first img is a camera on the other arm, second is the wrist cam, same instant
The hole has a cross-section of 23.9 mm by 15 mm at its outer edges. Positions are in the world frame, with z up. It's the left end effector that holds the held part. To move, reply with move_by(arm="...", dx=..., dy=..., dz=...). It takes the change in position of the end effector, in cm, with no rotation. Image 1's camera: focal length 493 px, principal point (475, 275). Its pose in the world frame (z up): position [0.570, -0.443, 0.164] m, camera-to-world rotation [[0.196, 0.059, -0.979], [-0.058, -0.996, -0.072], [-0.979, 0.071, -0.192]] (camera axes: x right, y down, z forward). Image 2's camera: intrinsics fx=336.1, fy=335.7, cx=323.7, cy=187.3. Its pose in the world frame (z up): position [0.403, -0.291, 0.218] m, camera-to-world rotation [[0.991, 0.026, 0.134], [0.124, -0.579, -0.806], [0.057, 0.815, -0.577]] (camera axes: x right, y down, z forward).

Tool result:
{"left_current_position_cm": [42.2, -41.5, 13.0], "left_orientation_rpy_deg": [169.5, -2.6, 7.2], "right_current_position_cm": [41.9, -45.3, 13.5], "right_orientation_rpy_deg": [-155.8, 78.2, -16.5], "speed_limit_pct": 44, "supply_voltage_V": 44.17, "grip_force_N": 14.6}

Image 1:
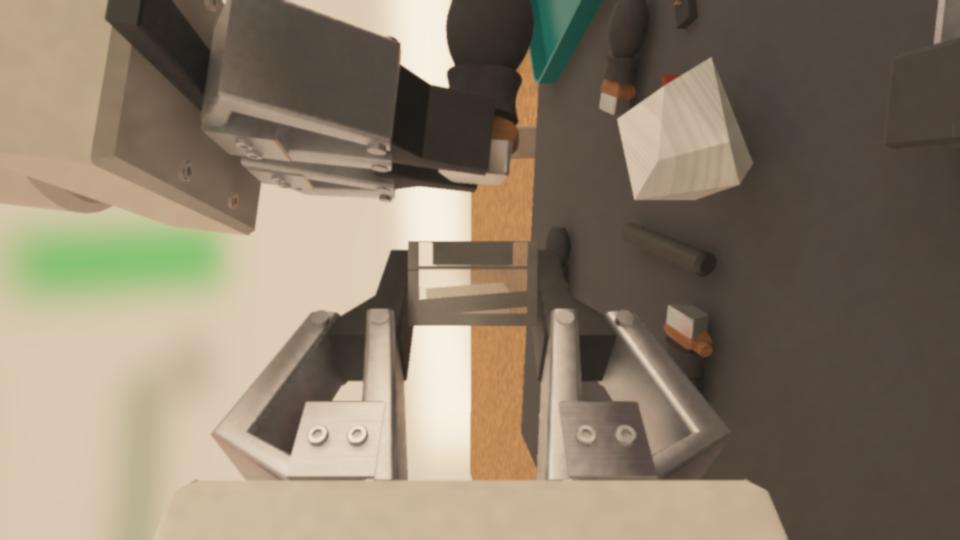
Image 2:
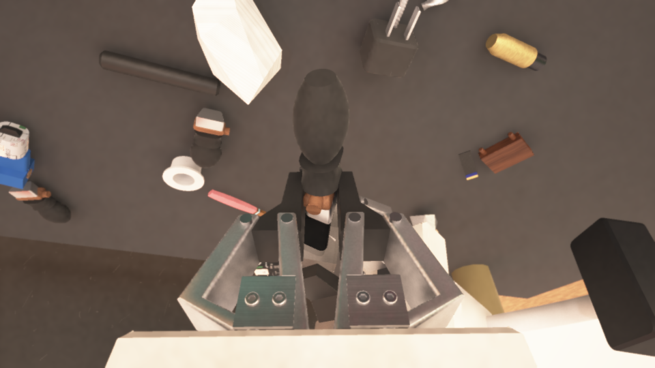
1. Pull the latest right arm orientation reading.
[-155.8, 78.2, -16.5]

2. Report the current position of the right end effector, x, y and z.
[41.9, -45.3, 13.5]

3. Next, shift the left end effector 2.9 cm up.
move_by(arm="left", dx=0.0, dy=0.0, dz=2.9)
